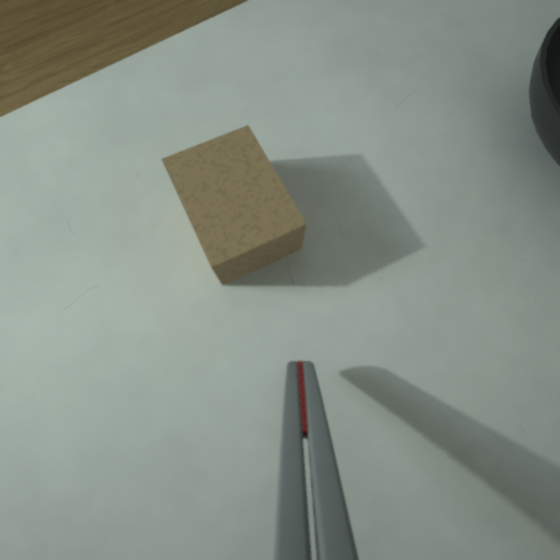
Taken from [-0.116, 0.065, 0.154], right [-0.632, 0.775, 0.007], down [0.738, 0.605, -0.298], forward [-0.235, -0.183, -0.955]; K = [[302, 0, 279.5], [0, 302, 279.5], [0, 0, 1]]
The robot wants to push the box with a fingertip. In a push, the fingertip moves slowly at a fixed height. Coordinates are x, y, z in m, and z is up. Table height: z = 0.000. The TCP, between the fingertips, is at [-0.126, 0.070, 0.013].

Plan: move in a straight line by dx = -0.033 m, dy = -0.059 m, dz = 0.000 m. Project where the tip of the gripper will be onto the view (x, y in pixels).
[248, 237]

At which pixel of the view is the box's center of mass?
[235, 206]

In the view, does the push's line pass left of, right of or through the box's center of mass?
Through it

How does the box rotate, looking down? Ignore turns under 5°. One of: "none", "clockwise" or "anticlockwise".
none
